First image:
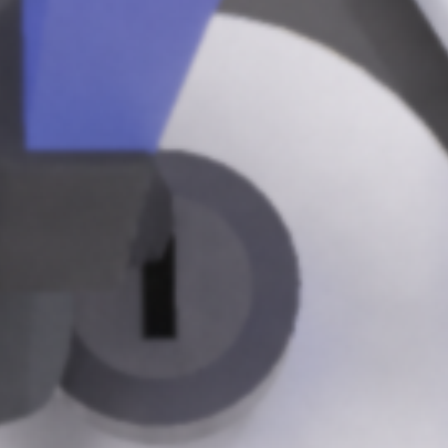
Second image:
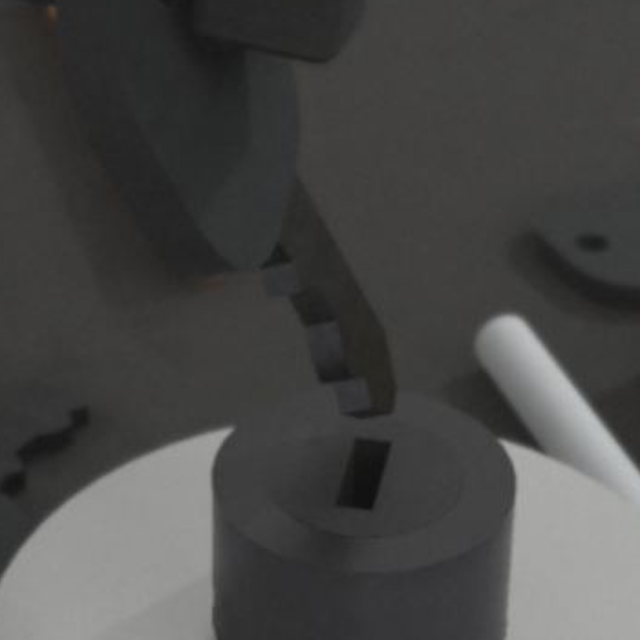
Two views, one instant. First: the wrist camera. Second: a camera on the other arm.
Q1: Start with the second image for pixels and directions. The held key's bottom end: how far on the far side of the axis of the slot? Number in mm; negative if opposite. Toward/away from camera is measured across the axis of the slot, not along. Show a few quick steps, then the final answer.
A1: Tip at (379, 404), slot at (363, 473)
Gap along the axis ≈ 2.2 mm
Pushed straight in, it lands at (378, 430)
Its miss has a component of 43.5 px farther from the camera
Scale that way ≈ 8.61 px/mm
Offset = 43.5 / 8.61 = 5.1 mm
=> +5.1
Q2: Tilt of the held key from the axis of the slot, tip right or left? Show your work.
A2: Tip at (379, 404)
30 mm back along its center line: (193, 78)
If it were straight, that would be at (393, 7)
The difference has a component of 195.1 px left
At about 16.04 px/mm, that's 195.1 / 16.04 = 12.2 mm
Its upper end leans asin(12.2 / 30) = 24° that way, so its tip points right
=> right
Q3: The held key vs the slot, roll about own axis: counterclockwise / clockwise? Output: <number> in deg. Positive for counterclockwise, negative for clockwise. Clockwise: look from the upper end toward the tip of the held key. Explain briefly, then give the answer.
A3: Across its tip, its midline runs from (363, 407) to (395, 401)
Matched to the slot, that would run from (363, 407) to (395, 401)
So it's rolled about 0°
=> 0
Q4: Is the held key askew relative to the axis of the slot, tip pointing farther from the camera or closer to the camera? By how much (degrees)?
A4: farther, 11°
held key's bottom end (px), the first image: (158, 211)
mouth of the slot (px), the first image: (158, 286)
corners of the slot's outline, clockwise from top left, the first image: (139, 234), (174, 232), (177, 339), (141, 340)
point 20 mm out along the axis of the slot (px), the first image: (153, 235)
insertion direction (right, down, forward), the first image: [0.12, 0.12, 0.99]
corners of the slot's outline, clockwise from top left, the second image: (355, 437), (392, 442), (372, 511), (334, 506)
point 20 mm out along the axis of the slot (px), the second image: (371, 215)
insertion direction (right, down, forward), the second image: [-0.02, 0.90, 0.44]
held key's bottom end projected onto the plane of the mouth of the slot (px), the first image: (158, 217)
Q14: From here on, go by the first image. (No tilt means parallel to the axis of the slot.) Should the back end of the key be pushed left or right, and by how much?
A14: Right, 22°
